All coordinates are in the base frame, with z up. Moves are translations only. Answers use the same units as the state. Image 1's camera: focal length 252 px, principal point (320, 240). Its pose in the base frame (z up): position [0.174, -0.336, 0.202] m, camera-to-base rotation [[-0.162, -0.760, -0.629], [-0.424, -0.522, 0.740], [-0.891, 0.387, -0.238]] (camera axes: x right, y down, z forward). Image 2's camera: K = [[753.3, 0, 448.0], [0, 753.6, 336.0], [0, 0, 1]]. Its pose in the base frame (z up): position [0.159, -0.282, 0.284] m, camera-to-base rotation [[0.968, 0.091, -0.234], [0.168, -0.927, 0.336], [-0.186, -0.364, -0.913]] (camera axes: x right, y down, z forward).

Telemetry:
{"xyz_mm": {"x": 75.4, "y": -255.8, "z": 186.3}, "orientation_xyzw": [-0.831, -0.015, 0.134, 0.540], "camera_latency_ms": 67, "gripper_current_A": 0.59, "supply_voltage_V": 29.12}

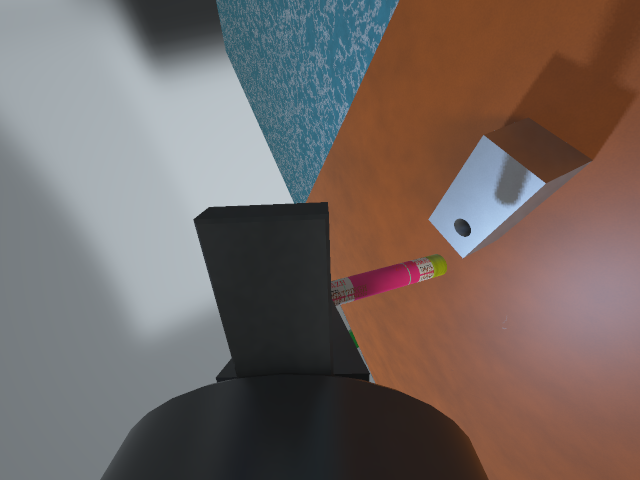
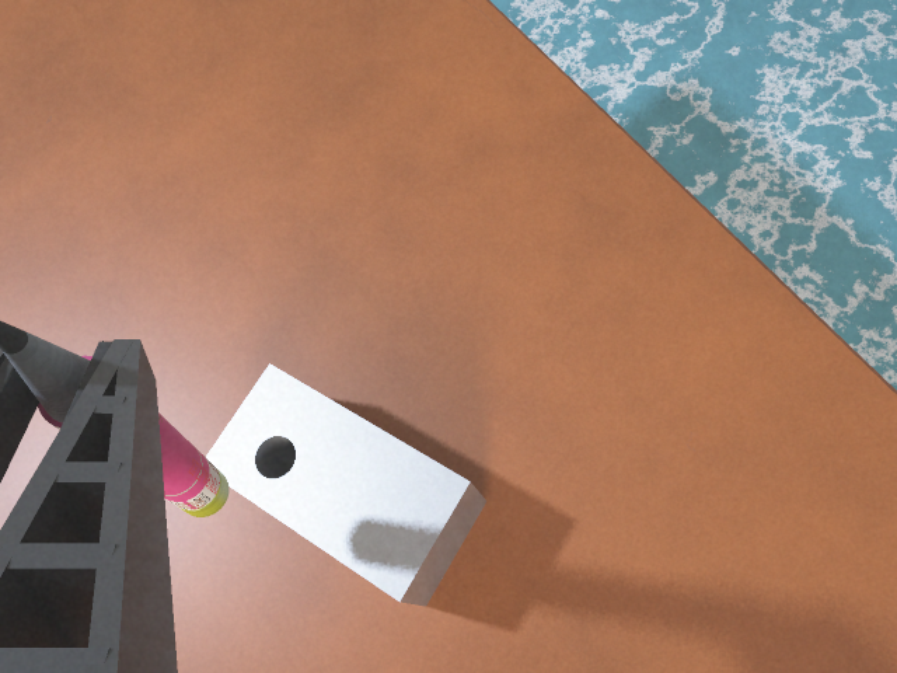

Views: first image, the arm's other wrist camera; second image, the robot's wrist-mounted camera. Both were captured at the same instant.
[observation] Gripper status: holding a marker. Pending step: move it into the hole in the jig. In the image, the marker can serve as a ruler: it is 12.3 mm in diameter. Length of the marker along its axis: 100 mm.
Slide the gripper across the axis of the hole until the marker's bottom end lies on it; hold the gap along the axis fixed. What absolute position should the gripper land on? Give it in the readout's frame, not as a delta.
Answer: {"x": 74.2, "y": -238.9, "z": 186.3}
